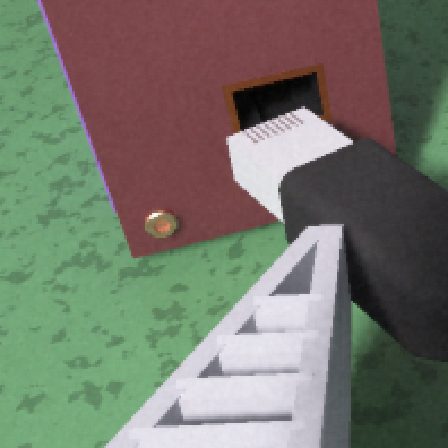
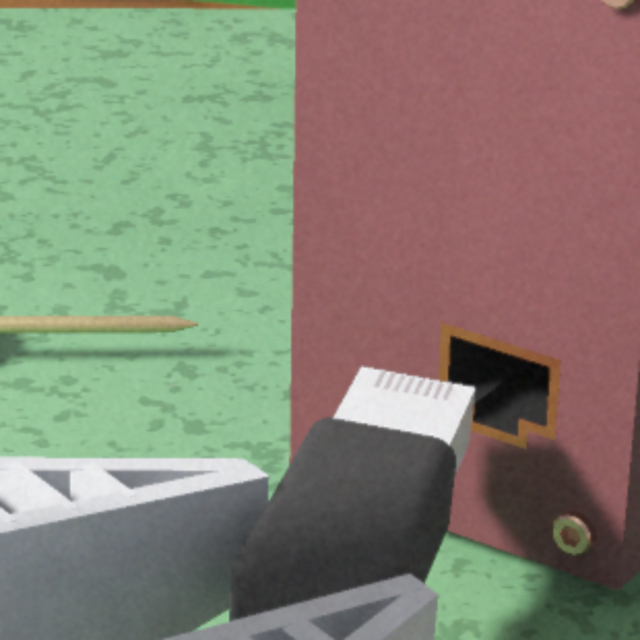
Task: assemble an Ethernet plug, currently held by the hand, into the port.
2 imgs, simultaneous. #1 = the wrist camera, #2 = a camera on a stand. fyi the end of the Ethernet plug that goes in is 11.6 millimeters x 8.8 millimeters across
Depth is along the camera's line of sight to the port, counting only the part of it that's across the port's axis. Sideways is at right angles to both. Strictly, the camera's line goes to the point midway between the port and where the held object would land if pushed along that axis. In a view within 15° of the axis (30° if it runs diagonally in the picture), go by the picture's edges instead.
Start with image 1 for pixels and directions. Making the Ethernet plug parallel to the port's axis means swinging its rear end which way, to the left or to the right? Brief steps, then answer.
Tip at (268, 142)
30 mm back along its center line: (403, 248)
If it were straight, that would be at (320, 282)
The difference has a component of 90.1 px to the right
At about 9.05 px/mm, that's 90.1 / 9.05 = 10.0 mm
Its rear end leans asin(10.0 / 30) = 19° that way, so its tip points to the left
So: left
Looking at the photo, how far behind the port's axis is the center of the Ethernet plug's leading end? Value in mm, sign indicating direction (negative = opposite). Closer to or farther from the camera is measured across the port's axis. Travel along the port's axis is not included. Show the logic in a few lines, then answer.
Image 1: tip at (268, 142), port at (278, 103)
Image 2: tip at (416, 404), port at (498, 380)
Let g be the gap along the axis, d the offset away from image 1's camera, and s the offset to the right in image 1
s ≈ -3.2 mm
In image 1 it looks 4.3 mm out along the axis: 0.51 g + 0.86 d + 0.02 s = 4.3
In image 2 it looks -2.9 mm across the axis (down is positive): 0.77 d + 0.63 s = -2.9
Solving: g = 10.5 mm, d = -1.1 mm
So: -1.1
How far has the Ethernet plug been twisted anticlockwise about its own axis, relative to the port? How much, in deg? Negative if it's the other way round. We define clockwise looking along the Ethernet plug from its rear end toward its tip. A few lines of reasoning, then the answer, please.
Across its tip, its midline runs from (229, 158) to (306, 127)
Matched to the port, that would run from (230, 160) to (305, 126)
So it's rolled about 3° clockwise
So: -3
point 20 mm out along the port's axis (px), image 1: (309, 178)
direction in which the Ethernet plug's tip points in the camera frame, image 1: [-0.61, -0.45, 0.65]
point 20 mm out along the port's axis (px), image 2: (393, 457)
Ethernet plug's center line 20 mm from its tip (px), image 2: (368, 501)
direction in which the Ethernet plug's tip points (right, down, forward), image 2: [0.11, -0.46, 0.88]
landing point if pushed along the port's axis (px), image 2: (471, 365)
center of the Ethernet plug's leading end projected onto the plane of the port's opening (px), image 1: (254, 104)
